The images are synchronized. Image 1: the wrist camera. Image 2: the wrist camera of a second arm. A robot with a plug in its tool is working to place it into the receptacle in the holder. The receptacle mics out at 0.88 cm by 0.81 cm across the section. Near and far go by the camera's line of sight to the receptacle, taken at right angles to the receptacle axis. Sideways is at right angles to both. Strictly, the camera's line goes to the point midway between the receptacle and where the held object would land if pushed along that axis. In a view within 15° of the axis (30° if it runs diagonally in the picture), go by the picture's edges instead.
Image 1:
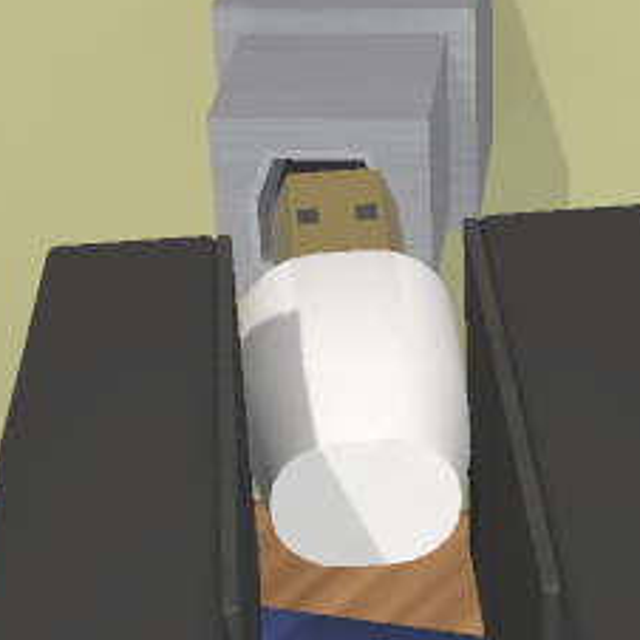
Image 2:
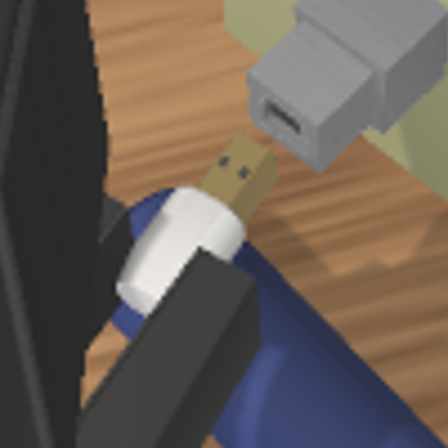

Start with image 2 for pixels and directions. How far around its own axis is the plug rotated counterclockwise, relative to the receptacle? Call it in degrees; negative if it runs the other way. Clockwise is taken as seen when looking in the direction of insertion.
0
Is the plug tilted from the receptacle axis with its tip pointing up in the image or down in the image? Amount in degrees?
up, 10°
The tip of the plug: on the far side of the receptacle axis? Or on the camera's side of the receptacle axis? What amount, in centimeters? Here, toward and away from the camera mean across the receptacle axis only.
camera's side, 0.48 cm
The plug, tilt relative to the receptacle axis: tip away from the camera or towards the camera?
away
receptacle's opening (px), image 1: [321, 211]
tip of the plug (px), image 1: [334, 220]
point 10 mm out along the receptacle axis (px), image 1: [299, 290]
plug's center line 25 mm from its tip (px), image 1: [360, 454]
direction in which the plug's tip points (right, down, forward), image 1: [0.00, -0.53, 0.85]
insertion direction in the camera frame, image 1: [0.19, -0.54, 0.82]
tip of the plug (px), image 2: [255, 151]
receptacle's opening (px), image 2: [282, 123]
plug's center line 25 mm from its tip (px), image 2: [162, 280]
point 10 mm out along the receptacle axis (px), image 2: [238, 165]
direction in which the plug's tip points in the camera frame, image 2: [0.53, -0.67, 0.52]
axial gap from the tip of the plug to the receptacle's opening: 0.82 cm
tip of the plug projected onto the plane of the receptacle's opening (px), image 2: [292, 116]
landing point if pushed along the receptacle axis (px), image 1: [351, 157]
